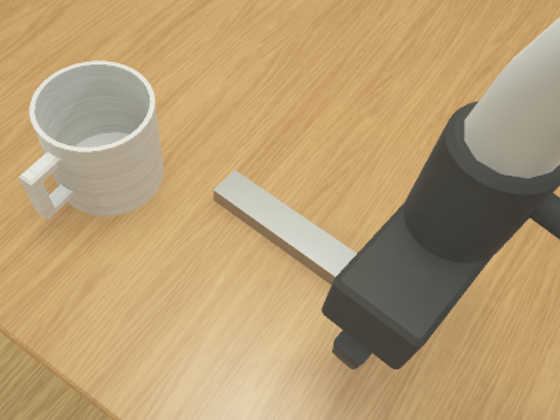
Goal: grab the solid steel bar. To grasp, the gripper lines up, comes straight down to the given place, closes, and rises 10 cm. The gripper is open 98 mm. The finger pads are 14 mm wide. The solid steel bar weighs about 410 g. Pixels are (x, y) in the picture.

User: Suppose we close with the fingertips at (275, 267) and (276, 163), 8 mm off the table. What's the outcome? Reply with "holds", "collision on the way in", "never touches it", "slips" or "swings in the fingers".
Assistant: swings in the fingers
